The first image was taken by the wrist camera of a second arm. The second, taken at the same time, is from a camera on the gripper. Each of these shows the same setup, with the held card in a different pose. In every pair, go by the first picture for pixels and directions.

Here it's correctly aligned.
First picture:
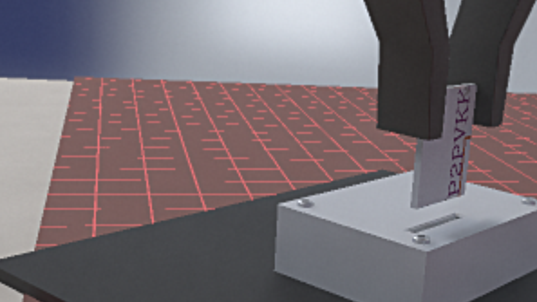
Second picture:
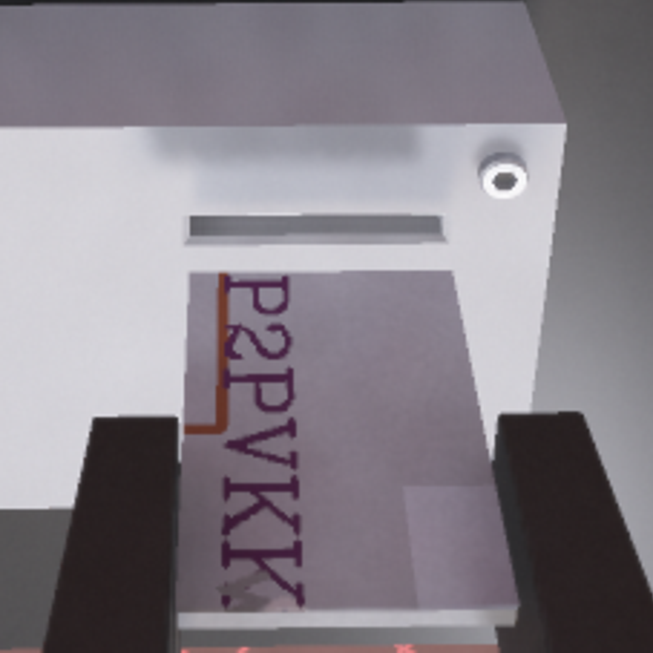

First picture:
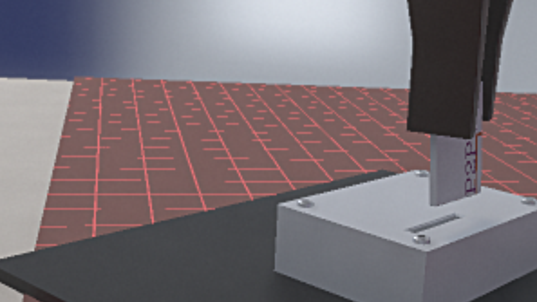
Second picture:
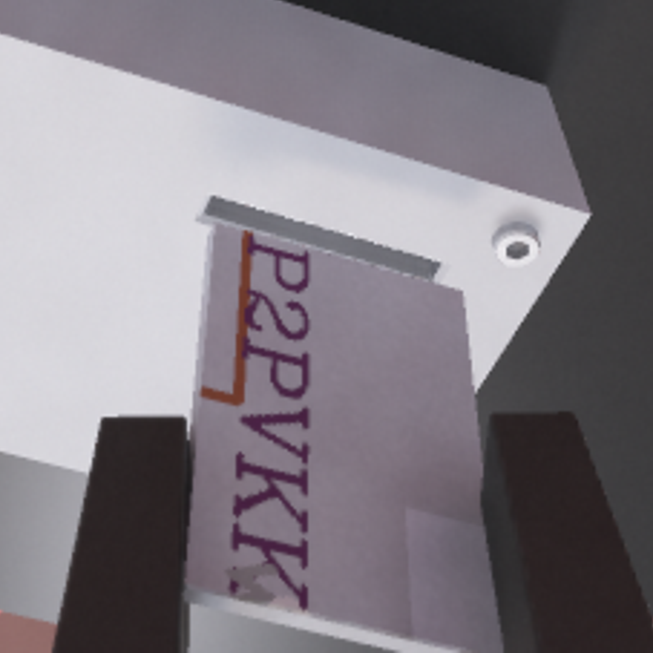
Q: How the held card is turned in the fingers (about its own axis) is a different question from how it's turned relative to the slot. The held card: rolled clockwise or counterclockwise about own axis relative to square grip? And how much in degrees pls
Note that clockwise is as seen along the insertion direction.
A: clockwise, 19.6°
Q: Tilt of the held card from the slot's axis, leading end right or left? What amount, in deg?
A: right, 5.4°
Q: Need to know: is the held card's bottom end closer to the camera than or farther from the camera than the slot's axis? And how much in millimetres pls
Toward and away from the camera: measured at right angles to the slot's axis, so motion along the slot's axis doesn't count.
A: closer, 1.4 mm
